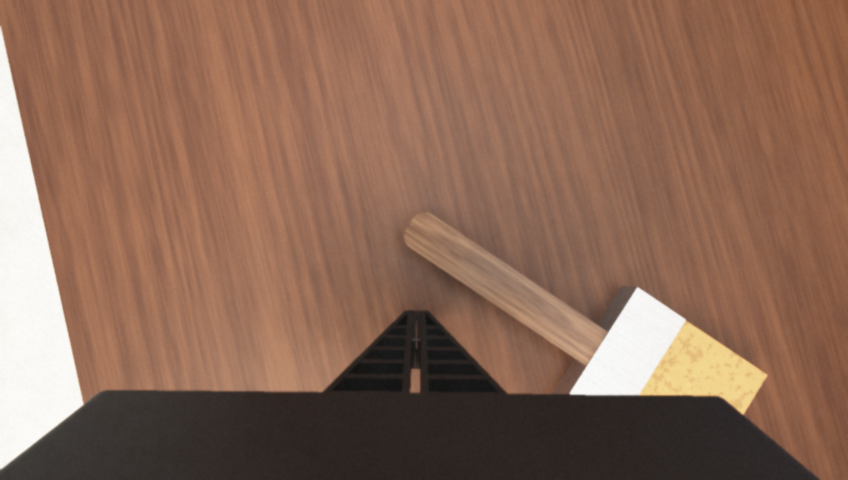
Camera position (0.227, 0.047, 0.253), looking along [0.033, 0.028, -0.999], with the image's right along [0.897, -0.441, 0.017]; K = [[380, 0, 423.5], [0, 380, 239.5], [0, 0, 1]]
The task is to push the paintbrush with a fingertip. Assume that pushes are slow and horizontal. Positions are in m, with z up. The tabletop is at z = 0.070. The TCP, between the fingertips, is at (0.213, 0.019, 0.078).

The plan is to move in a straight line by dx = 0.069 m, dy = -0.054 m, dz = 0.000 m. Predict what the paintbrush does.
It slides along with almost no turn.

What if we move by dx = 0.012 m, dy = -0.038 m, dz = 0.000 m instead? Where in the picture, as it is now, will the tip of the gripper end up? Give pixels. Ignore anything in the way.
(477, 388)
